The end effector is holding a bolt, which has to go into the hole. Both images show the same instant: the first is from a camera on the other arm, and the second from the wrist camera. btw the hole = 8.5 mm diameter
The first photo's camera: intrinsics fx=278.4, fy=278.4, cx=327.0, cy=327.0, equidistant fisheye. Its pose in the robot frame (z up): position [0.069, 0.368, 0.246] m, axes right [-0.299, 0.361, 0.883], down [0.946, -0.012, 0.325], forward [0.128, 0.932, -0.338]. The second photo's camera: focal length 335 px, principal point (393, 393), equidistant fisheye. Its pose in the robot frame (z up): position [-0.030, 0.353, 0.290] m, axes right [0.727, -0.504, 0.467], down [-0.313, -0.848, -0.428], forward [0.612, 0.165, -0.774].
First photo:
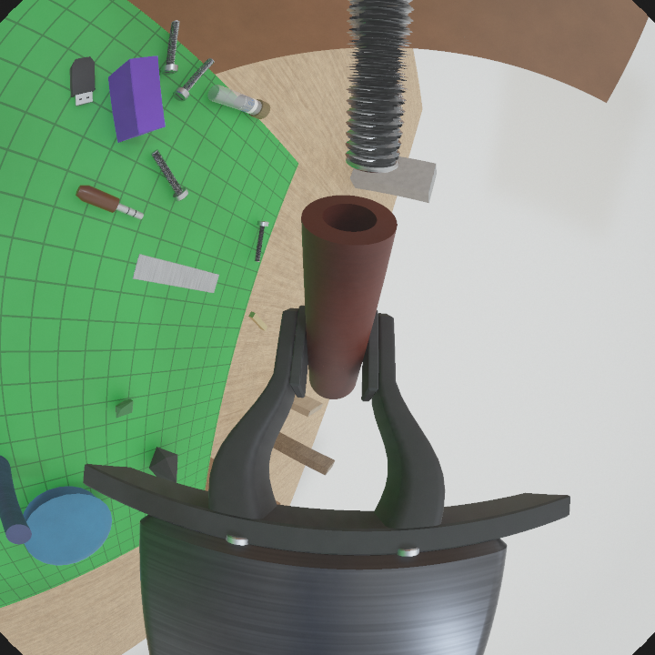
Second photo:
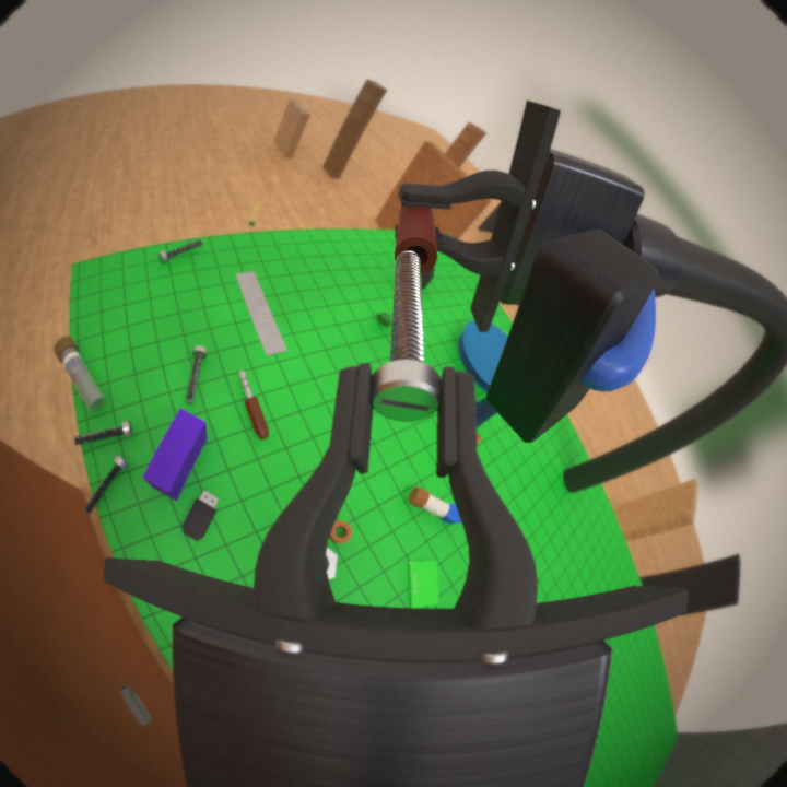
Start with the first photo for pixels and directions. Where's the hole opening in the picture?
(349, 216)
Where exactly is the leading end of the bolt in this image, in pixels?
(371, 163)
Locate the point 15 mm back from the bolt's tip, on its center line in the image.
(378, 65)
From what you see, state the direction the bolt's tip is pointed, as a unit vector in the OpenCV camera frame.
[0.01, 0.57, 0.82]
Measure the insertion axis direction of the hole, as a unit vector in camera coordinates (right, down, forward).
[-0.03, 0.58, 0.81]
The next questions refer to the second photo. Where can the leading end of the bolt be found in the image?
(408, 260)
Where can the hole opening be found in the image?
(415, 256)
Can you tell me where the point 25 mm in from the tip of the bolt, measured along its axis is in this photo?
(407, 308)
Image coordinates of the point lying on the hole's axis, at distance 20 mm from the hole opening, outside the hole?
(415, 287)
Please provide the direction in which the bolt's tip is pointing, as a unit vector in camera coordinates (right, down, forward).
[0.04, -0.81, 0.58]
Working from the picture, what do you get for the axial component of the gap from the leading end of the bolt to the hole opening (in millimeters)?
8.2
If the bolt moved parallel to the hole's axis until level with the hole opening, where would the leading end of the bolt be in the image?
(408, 248)
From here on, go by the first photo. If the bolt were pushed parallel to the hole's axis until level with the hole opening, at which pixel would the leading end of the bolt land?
(365, 209)
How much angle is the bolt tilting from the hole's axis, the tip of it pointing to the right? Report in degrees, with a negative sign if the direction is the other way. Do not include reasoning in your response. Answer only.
2.4
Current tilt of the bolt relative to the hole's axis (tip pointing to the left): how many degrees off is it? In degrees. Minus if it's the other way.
-2.4
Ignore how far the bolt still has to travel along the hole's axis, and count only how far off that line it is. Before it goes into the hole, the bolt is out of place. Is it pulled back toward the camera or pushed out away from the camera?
Pushed out
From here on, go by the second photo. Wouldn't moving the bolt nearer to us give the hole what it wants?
No
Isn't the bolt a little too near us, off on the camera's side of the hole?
Yes
